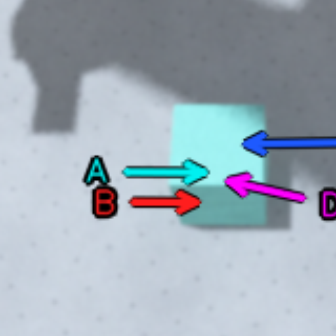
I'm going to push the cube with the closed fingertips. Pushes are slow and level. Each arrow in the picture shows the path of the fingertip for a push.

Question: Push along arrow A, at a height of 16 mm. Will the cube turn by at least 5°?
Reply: No.
